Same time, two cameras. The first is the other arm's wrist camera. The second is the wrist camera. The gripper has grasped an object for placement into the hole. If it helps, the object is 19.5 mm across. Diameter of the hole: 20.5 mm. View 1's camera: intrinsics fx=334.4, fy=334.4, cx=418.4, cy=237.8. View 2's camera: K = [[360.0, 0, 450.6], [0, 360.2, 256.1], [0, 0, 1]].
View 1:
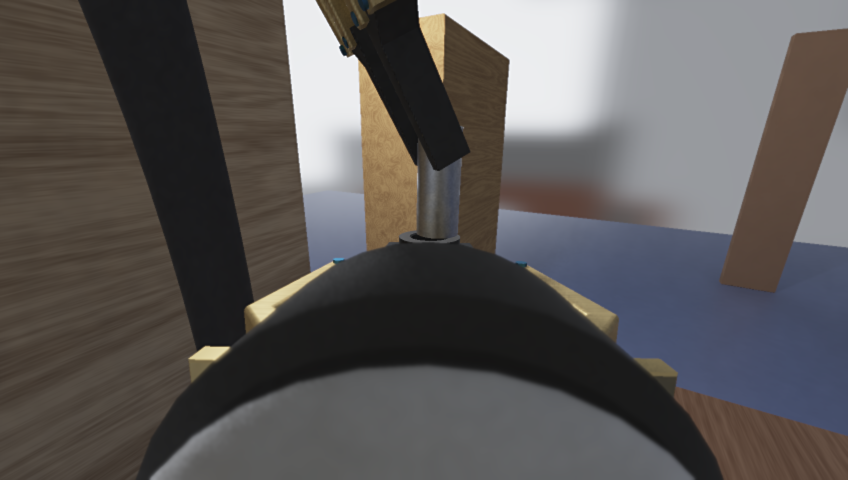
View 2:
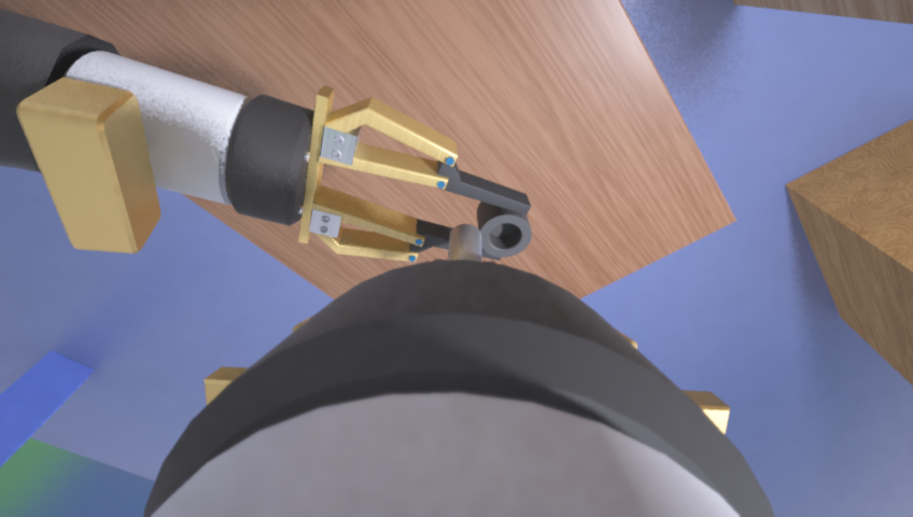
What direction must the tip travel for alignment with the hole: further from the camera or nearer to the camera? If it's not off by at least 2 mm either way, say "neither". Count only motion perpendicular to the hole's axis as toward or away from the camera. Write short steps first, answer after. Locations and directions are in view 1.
View 1: tip at (436, 232), hole at (429, 236)
View 2: tip at (465, 236), hole at (505, 237)
Let g be the gap along the axis, d the offset away from view 1's camera, and s the offset to the right in view 1
s ≈ 3.7 mm
In view 1 it looks 1.6 mm out along the axis: 0.97 g + 0.22 d = 1.6
In view 2 it looks -23.6 mm across the axis (right is positive): 0.82 d - 0.57 s = -23.6
Solving: g = 7.6 mm, d = -26.2 mm
Answer: Further

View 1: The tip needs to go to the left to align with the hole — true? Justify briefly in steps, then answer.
Tip at (436, 232), hole at (429, 236)
Gap along the axis ≈ 7.7 mm
Pushed straight in, it lands at (436, 248)
Its miss has a component of 7.3 px to the right
Scale that way ≈ 1.95 px/mm
Offset = 7.3 / 1.95 = 3.7 mm
Answer: Yes
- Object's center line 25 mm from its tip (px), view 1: (438, 179)
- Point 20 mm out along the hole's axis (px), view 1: (430, 199)
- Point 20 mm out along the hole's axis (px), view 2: (509, 257)
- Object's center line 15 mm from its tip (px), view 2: (464, 252)
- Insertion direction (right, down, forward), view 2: [0.00, -0.63, 0.77]
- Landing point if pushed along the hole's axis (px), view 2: (465, 229)

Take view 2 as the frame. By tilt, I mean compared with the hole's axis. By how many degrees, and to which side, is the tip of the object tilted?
3° to the right

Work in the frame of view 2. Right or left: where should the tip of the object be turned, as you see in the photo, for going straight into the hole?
left
